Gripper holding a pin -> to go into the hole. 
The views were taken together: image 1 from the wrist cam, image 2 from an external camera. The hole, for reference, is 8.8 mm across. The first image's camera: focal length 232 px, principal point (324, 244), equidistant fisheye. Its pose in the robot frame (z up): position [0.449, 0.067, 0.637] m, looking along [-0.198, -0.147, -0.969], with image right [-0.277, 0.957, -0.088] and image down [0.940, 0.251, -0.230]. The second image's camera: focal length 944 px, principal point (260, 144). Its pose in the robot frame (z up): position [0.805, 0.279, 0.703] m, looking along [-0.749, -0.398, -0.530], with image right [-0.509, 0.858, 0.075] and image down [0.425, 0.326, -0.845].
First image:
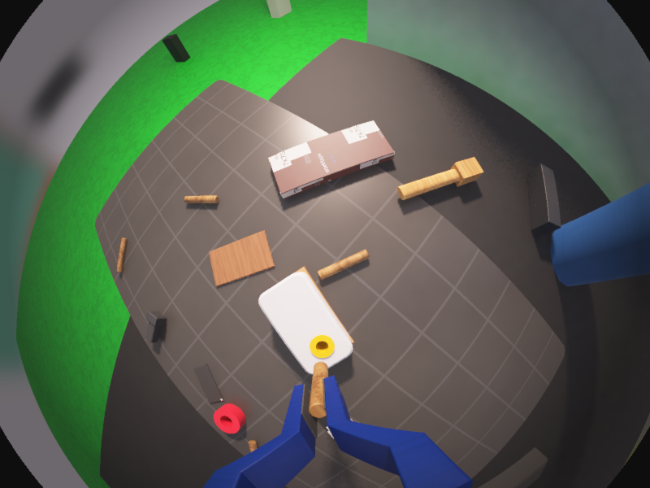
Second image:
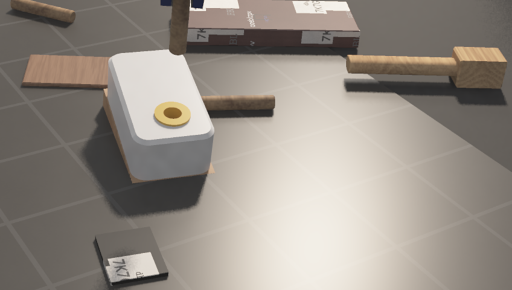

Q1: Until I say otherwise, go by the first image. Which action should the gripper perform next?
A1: It's lined up and straight, so guide it straight in.
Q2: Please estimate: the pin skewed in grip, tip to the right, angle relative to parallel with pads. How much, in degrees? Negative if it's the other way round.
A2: 0
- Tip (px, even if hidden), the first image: (320, 367)
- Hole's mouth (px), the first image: (322, 346)
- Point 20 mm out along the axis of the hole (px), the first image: (321, 357)
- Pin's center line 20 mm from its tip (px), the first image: (320, 384)
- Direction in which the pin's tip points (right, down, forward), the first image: [0.00, 0.10, 1.00]
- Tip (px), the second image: (177, 51)
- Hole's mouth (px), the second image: (172, 112)
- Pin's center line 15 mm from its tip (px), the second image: (179, 23)
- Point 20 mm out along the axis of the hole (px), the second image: (175, 79)
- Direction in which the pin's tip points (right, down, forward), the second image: [-0.12, 0.75, 0.65]
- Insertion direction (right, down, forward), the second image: [-0.12, 0.75, 0.65]
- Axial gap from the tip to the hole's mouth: 35.4 mm
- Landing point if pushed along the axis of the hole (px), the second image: (172, 112)
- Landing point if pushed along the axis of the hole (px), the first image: (321, 346)
